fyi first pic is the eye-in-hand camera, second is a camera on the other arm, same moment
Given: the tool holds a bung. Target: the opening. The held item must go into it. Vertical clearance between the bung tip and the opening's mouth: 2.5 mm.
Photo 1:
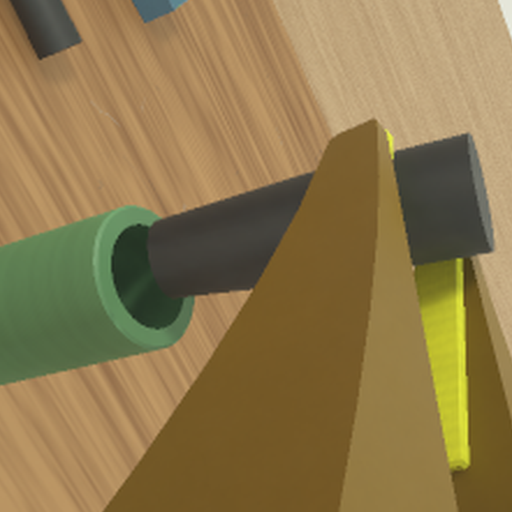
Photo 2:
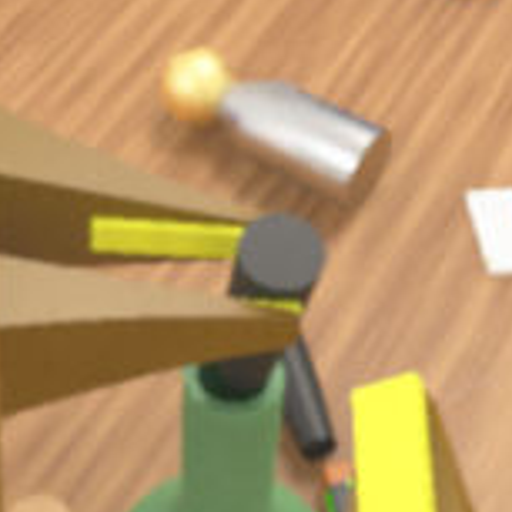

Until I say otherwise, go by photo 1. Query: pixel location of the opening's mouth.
[149, 276]

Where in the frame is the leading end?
[167, 259]

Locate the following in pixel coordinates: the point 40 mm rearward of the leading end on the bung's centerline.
[481, 192]

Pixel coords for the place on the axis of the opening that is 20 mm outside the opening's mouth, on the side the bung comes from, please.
[282, 240]

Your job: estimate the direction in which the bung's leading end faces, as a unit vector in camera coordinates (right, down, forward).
[-0.95, 0.19, 0.24]

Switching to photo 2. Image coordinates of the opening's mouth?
[233, 373]

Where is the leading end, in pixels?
[244, 365]

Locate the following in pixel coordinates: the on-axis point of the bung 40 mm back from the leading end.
[281, 251]

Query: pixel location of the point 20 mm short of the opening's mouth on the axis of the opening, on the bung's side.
[237, 302]

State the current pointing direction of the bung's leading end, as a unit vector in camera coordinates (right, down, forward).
[-0.07, 0.46, 0.88]

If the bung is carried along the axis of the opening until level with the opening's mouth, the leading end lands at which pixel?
[244, 373]

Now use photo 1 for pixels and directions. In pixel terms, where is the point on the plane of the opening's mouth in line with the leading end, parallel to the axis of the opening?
[152, 263]

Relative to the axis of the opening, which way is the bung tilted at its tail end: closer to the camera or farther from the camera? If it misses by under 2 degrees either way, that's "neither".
Farther

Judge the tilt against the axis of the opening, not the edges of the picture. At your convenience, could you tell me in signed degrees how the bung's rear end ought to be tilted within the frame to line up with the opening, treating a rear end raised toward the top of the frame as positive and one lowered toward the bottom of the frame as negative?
+3°

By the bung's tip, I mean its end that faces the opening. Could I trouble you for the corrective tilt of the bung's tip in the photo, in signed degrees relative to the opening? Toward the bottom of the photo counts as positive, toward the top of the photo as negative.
+3°

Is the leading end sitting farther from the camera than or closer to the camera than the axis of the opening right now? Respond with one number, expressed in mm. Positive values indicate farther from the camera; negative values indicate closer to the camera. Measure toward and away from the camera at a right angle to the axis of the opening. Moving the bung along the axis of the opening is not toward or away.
1.2

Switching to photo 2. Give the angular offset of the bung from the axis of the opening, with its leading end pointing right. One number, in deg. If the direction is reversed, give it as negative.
-7

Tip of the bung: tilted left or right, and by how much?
Left by 7°
